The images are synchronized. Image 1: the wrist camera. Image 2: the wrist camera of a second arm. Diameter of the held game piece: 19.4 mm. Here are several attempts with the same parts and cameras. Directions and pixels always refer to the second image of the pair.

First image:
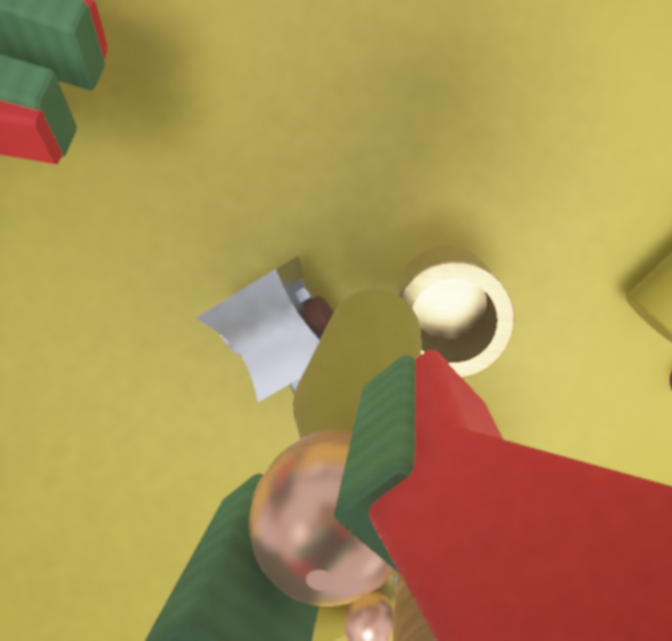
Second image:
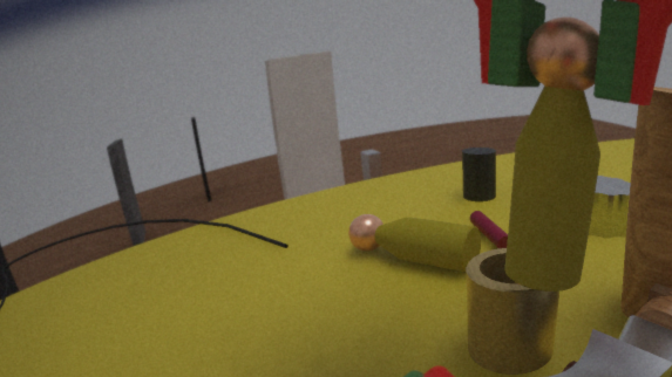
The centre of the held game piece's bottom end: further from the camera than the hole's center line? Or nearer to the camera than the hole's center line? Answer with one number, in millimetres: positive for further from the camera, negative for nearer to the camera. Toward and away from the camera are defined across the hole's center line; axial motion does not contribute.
-15
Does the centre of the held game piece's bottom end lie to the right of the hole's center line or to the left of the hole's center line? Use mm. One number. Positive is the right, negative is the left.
+8
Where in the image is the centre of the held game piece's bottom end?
(542, 274)

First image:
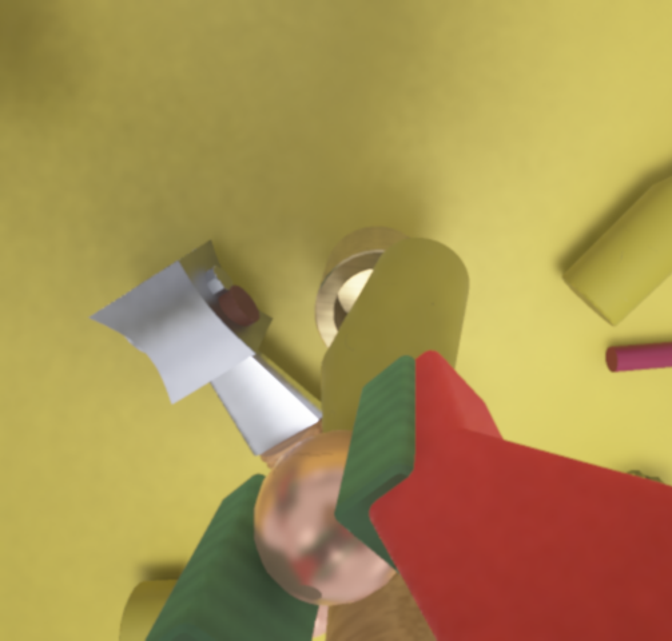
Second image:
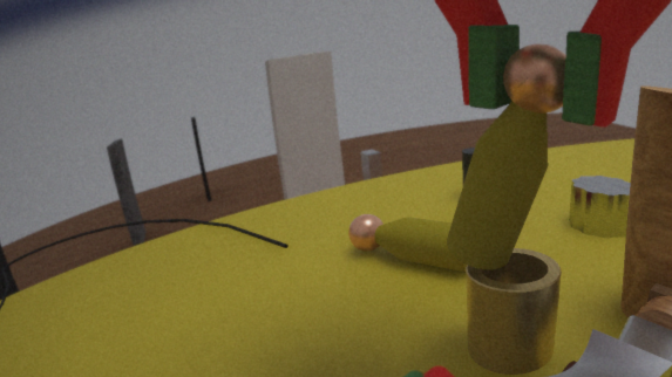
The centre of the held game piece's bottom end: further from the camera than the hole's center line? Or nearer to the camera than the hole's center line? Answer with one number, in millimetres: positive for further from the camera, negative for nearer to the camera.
+5
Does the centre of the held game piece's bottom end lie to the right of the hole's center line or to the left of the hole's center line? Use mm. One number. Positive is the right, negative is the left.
-11
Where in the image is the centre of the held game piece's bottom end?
(478, 249)

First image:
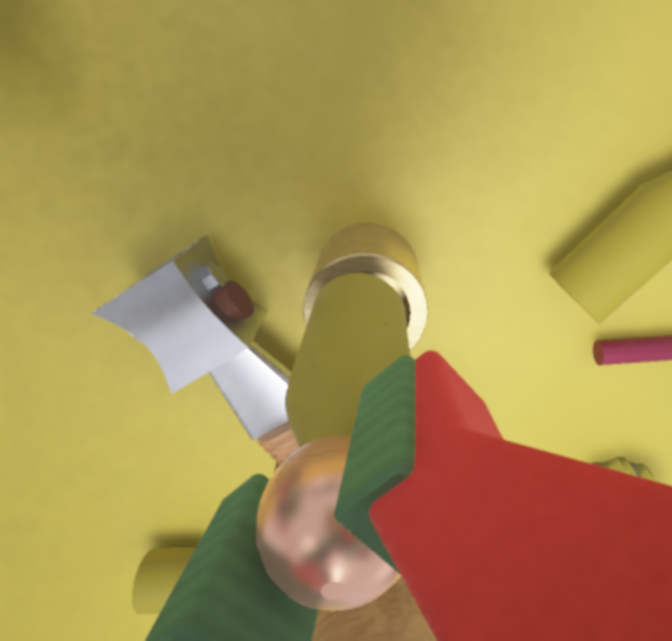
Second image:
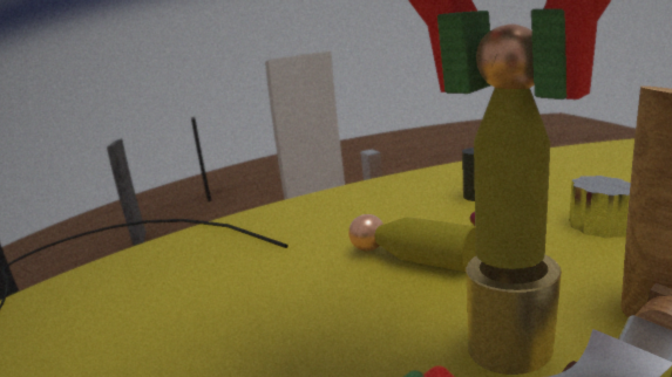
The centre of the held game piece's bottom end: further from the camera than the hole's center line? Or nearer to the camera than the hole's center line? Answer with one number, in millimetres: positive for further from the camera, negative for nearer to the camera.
-2
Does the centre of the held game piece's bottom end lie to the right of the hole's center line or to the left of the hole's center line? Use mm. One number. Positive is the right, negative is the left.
-1
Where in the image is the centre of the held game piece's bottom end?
(510, 254)

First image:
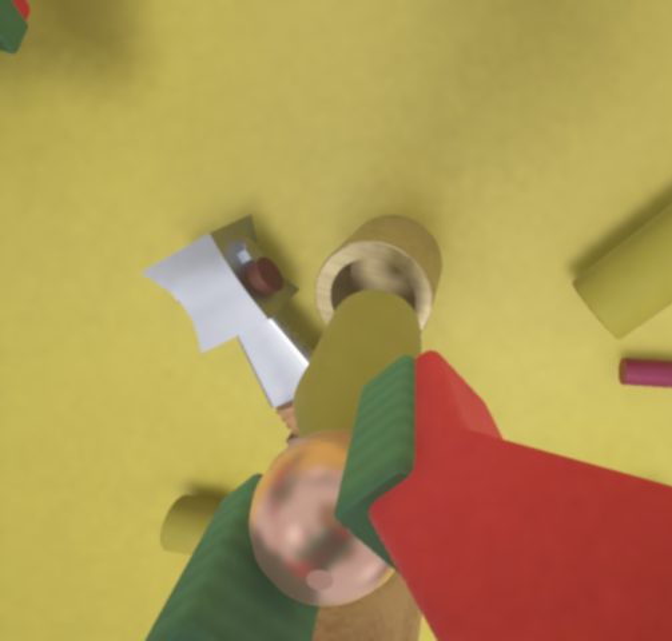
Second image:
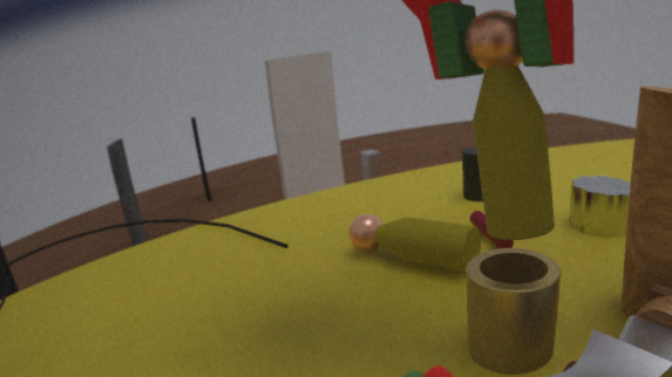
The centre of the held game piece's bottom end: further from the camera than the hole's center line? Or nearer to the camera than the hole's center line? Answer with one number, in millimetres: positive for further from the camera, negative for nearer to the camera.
+4
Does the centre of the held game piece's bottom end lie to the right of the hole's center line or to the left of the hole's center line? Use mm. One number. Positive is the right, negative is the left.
+2
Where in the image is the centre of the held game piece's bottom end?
(520, 229)

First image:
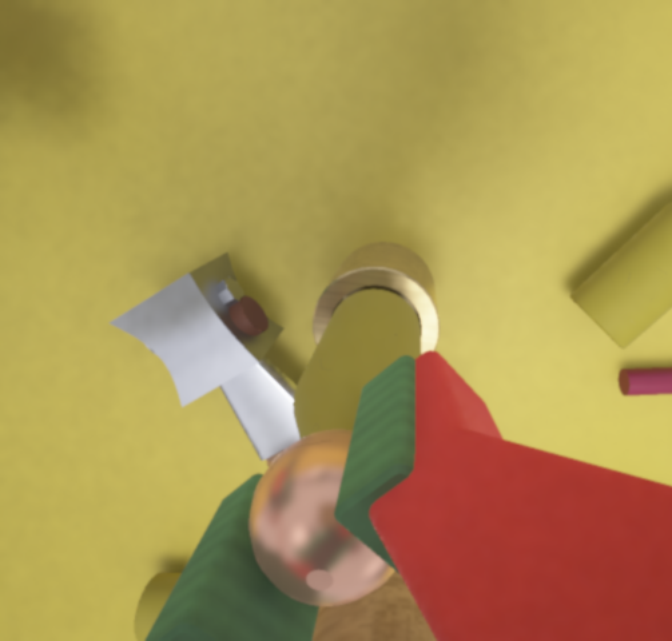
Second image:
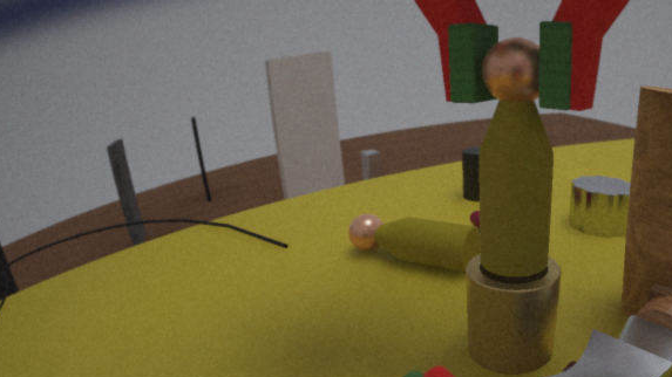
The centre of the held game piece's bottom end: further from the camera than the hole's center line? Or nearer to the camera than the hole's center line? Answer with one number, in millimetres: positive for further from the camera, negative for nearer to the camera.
0
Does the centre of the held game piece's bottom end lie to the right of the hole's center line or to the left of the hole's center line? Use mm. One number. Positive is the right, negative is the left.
0
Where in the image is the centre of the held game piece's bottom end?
(514, 262)
